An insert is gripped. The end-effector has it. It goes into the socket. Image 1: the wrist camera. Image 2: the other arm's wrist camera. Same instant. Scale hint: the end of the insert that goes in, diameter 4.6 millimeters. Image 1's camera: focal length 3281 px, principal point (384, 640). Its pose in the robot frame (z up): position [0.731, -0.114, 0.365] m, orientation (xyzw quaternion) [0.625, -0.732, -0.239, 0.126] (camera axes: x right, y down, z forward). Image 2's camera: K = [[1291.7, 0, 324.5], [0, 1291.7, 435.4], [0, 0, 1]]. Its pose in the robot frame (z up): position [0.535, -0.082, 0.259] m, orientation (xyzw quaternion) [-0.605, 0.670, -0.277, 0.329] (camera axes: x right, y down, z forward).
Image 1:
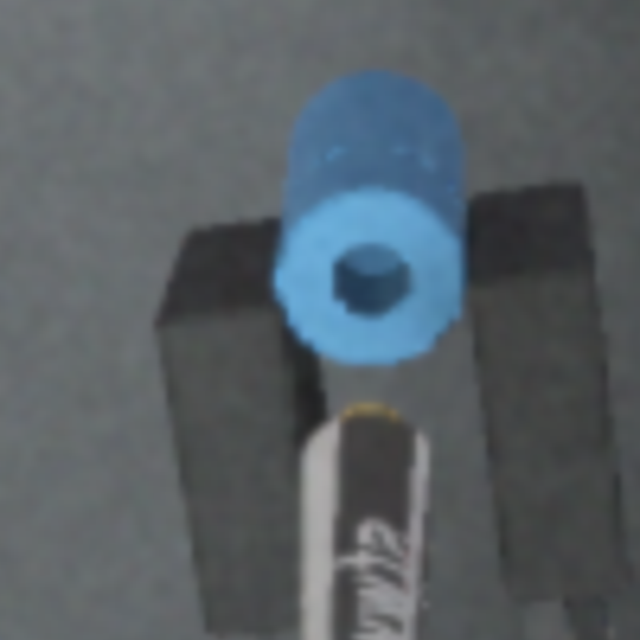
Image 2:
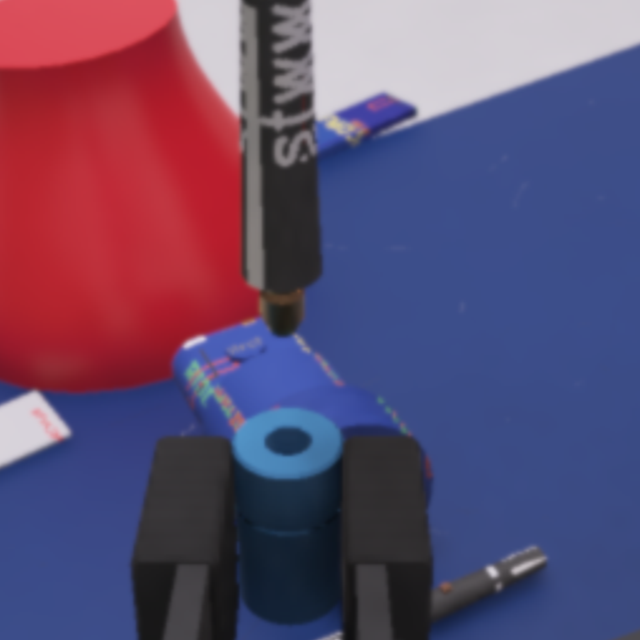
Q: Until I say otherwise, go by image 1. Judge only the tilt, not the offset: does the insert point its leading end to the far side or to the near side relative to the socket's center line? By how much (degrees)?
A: 0 degrees
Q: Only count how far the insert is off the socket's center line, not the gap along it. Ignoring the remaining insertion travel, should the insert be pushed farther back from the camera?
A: No.
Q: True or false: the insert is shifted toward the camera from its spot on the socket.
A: False
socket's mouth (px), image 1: (371, 281)
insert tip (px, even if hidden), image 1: (370, 422)
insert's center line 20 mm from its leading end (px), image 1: (364, 573)
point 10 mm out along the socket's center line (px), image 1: (368, 343)
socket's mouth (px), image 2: (287, 440)
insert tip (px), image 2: (283, 330)
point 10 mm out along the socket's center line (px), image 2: (286, 367)
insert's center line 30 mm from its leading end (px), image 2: (276, 48)
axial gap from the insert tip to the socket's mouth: 16 mm
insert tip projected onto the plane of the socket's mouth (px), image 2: (286, 454)
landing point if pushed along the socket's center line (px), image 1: (374, 316)
